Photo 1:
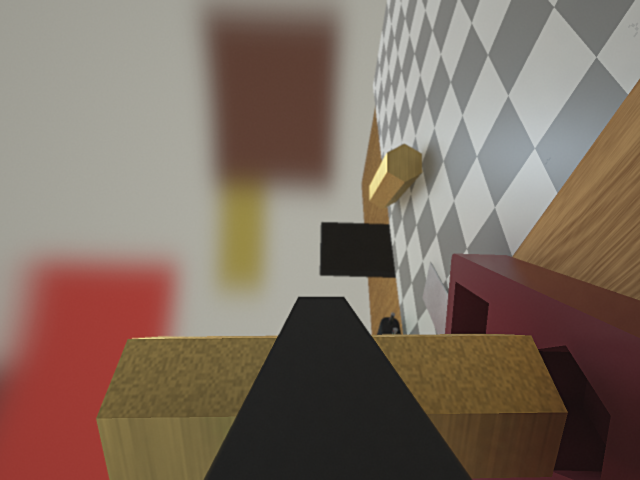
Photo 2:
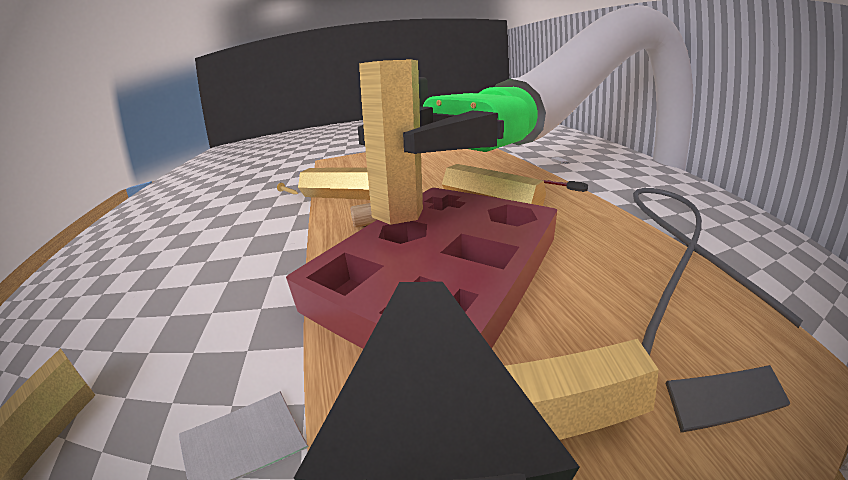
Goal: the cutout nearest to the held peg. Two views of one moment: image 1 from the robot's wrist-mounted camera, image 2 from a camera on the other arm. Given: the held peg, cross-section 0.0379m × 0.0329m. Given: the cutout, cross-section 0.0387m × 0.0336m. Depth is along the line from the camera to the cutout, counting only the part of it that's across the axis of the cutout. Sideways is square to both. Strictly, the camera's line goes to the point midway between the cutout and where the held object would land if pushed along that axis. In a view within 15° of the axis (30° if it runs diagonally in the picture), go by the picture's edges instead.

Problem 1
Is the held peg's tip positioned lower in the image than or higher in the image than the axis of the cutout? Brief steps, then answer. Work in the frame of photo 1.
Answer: Tip at (519, 395), cutout at (556, 409)
Gap along the axis ≈ 12.4 mm
Pushed straight in, it lands at (563, 396)
Its miss has a component of 13.2 px toward the top of the picture
Scale that way ≈ 4.02 px/mm
Offset = 13.2 / 4.02 = 3.3 mm
So: higher

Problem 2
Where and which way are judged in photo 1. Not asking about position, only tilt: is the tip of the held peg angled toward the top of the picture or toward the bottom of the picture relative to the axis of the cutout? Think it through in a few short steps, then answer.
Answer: Tip at (519, 395)
50 mm back along its center line: (340, 397)
If it were straight, that would be at (340, 390)
The difference has a component of 6.9 px toward the bottom of the picture
At about 3.96 px/mm, that's 6.9 / 3.96 = 1.7 mm
Its back end leans asin(1.7 / 50) = 2° that way, so its tip points toward the top of the picture
So: up

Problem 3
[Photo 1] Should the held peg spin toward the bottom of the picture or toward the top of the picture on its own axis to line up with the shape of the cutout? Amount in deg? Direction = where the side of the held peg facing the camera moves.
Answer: up, 8°

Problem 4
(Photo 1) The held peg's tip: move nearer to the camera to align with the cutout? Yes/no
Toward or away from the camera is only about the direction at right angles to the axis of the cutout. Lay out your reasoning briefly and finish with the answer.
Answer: Photo 1: tip at (519, 395), cutout at (556, 409)
Photo 2: tip at (397, 213), cutout at (403, 230)
Let g be the gap along the axis, d the offset away from photo 1's camera, and s the offset downward in photo 1
s ≈ -3.3 mm
In photo 1 it looks 8.1 mm out along the axis: 0.84 g + 0.54 d + 0.01 s = 8.1
In photo 2 it looks 13.2 mm out along the axis: 0.9 g - 0.44 d - 0.05 s = 13.2
Solving: g = 12.4 mm, d = -4.2 mm
So: no
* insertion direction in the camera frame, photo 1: [1.00, 0.03, 0.01]
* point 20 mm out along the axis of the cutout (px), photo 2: (400, 205)
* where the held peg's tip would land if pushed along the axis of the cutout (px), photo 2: (399, 228)
